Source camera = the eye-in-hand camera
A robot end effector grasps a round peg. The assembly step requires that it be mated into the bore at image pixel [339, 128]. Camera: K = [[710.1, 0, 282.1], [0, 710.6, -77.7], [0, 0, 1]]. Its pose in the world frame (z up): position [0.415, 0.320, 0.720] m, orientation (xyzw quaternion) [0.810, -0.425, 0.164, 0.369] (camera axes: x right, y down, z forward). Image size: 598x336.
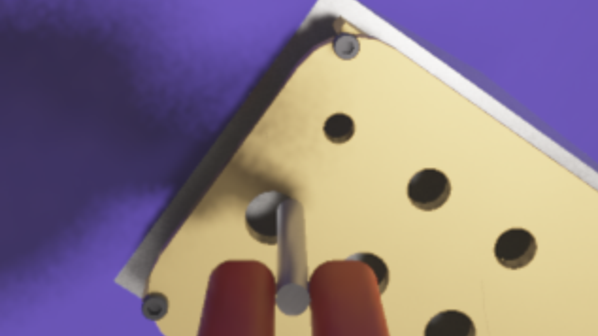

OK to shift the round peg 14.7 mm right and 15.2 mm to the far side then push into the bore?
Not yet. That move goes the wrong way. Tilt the round peg's back end 3 deg right and 3 deg to the far side, pivoting on its tip. Shift the round peg 14.7 mm right and 15.2 mm to the near side. Then guide it straight in.

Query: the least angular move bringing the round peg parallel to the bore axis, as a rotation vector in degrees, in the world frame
[5, 0, 0]

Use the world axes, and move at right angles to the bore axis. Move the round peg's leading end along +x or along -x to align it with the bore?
+x

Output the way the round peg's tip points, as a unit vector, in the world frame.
[0.00, -0.72, -0.70]
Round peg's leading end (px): (291, 211)
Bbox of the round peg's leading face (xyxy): [277, 198, 304, 225]
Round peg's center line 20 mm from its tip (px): (292, 260)
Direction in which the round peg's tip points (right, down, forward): [0.00, -0.06, 1.00]
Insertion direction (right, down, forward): [-0.06, -0.11, 0.99]
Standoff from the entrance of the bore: 1.4 mm
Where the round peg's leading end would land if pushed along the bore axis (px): (290, 208)
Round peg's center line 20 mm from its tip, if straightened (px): (299, 265)
